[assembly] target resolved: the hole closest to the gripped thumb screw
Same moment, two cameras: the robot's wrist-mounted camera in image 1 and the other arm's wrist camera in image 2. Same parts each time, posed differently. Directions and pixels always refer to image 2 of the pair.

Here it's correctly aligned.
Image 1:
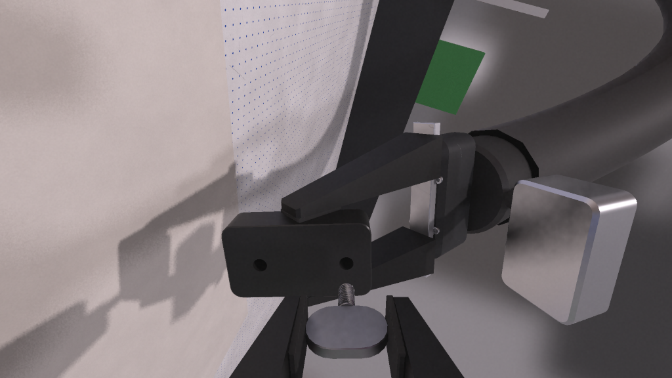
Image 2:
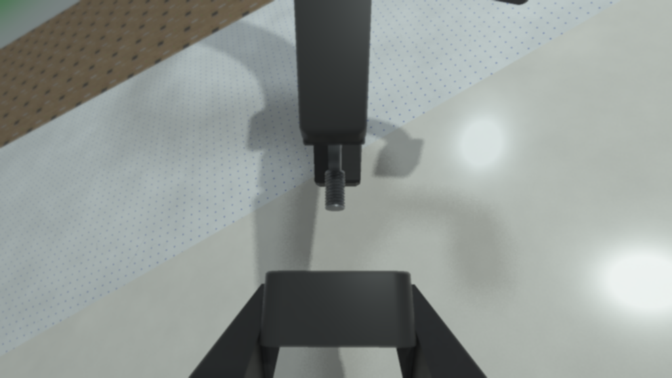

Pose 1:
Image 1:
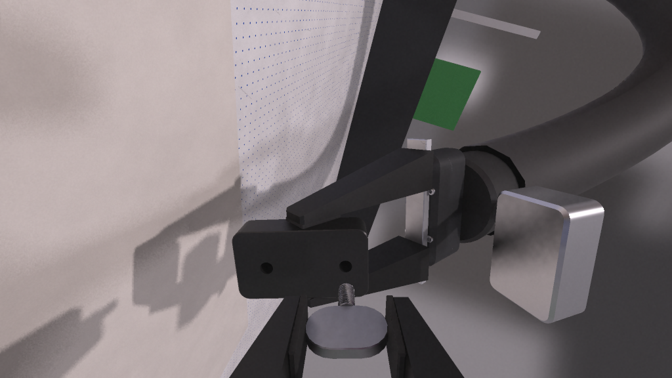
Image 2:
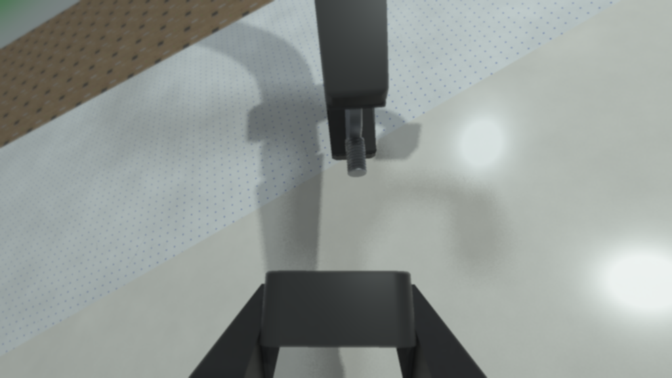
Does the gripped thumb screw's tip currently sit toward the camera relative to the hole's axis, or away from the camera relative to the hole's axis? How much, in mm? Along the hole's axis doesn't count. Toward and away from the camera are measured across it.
0 mm
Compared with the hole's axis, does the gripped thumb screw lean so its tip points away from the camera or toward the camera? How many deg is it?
0 deg
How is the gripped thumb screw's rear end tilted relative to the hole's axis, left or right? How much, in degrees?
Left, 3 deg
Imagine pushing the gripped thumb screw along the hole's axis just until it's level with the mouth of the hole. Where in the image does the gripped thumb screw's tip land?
(359, 273)

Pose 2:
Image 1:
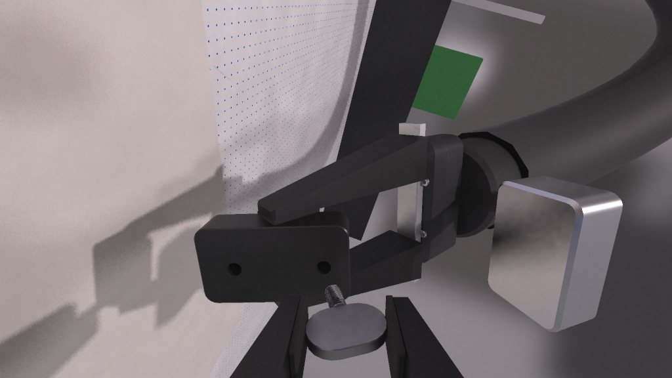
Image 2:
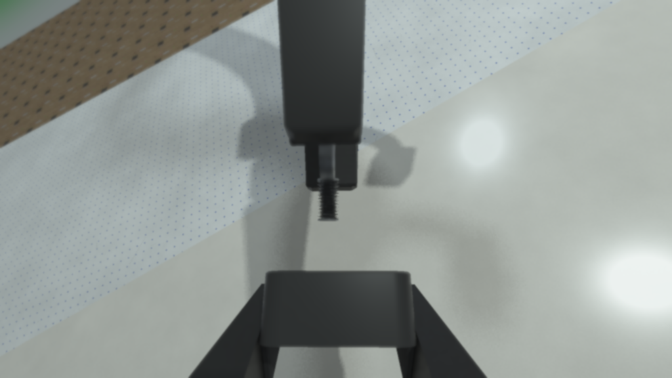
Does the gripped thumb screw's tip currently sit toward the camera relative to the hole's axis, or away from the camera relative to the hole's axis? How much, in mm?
Toward, 4 mm
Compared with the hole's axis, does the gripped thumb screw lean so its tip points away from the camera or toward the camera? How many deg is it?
Away, 16 deg
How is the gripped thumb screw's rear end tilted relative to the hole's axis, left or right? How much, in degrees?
0 deg
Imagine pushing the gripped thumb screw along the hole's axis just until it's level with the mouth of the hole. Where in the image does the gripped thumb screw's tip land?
(327, 272)

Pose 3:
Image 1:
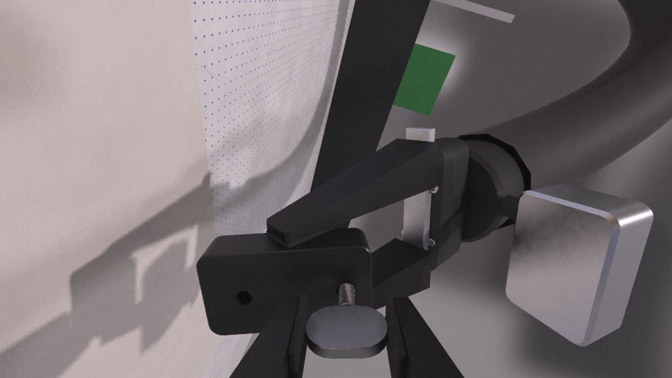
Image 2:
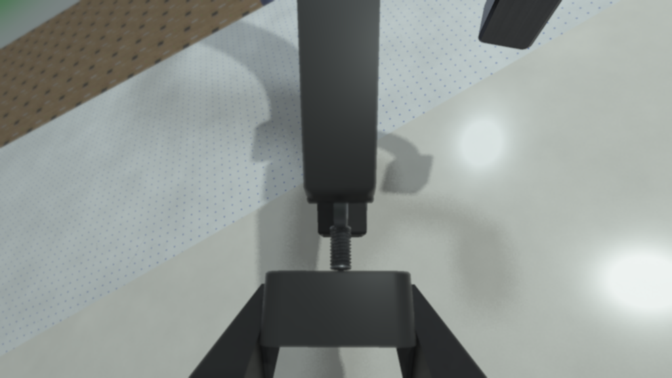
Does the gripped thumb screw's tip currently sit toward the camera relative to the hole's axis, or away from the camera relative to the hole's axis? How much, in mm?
Toward, 1 mm
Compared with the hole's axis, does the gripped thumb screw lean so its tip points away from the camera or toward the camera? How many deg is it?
Toward, 5 deg
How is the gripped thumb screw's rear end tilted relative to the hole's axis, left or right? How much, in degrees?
0 deg
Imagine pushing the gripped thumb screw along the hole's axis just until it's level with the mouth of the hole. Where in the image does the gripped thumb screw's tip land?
(340, 273)

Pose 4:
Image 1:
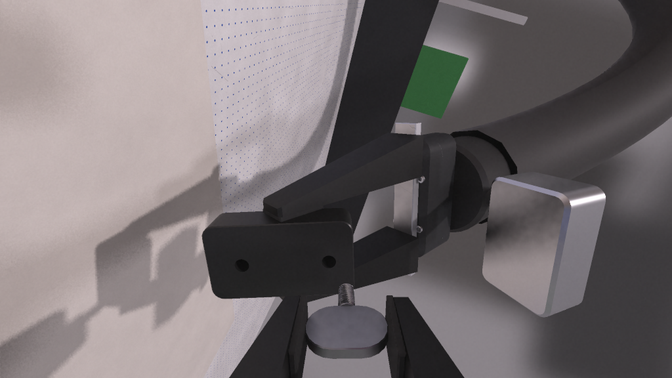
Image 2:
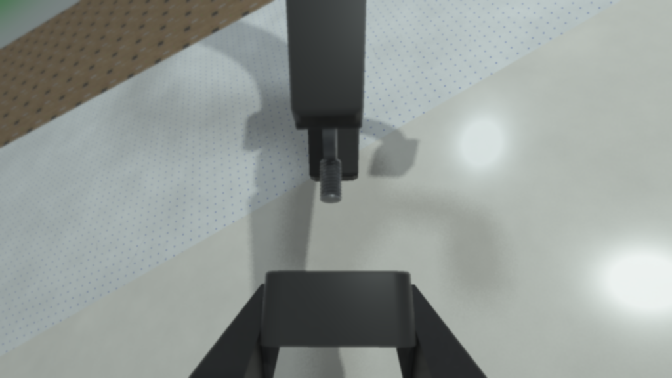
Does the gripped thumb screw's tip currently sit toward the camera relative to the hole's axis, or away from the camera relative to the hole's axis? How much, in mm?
Toward, 7 mm
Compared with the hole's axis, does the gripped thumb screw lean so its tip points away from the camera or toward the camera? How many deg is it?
Toward, 2 deg
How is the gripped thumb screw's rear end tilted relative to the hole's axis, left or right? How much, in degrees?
Left, 1 deg
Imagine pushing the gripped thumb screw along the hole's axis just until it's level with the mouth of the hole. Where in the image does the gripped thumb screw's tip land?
(330, 271)
